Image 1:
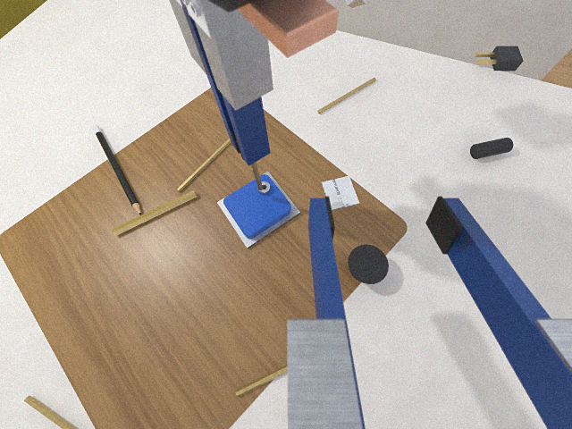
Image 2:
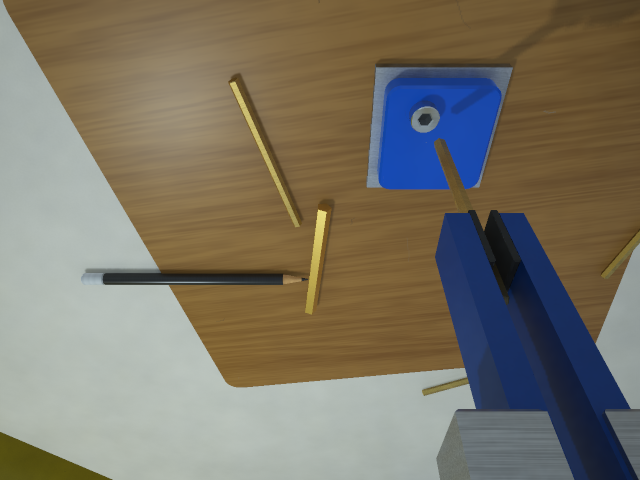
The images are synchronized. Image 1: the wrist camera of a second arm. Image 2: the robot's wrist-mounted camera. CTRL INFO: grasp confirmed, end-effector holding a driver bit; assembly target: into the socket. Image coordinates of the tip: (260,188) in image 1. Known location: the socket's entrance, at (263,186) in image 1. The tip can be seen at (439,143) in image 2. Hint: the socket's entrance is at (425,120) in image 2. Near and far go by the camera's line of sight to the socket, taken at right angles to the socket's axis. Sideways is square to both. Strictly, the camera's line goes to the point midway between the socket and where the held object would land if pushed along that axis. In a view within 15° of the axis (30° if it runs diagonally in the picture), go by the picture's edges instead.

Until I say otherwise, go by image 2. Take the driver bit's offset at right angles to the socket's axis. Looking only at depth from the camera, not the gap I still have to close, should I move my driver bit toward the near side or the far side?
Toward the near side.
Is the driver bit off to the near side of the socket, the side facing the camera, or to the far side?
far
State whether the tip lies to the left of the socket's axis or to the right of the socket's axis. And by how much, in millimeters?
2.0 mm right
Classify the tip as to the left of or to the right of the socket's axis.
right
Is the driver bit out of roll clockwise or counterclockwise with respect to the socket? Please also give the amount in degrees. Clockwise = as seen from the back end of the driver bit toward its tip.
15.5° clockwise
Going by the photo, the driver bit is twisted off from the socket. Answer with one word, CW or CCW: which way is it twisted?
CW
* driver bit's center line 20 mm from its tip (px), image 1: (257,177)
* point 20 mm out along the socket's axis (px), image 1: (261,175)
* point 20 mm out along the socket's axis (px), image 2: (434,144)
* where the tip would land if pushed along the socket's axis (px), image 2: (435,131)
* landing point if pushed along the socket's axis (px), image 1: (261,193)
